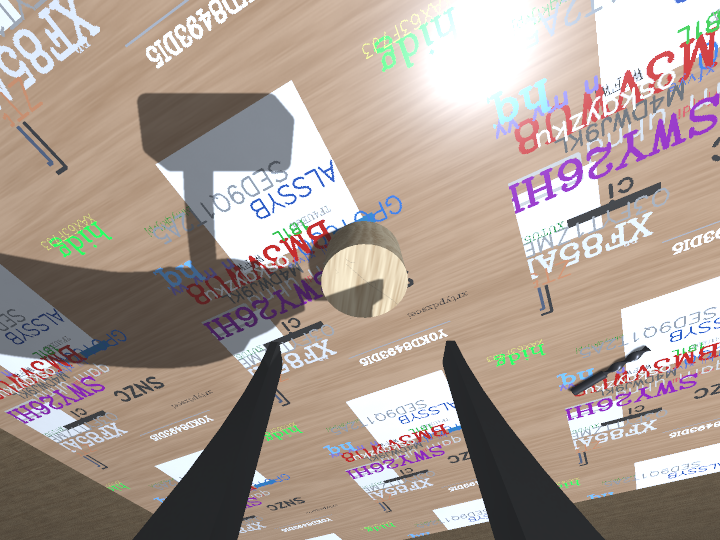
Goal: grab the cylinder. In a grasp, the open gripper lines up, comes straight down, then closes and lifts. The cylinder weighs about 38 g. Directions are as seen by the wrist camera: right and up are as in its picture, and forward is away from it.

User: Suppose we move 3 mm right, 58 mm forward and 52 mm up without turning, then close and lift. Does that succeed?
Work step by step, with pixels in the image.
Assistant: Open fingertips: (312, 233) and (420, 232)
Their height above the table: 17 mm
Way in: clear.
The fingers overlap it by 17 mm from their tips.
They only catch its edge, so the first finger pushes it aside.
Answer: No

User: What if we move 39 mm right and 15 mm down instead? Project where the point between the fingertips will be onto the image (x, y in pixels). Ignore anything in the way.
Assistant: (466, 392)

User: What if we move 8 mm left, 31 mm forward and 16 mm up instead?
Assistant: (344, 300)
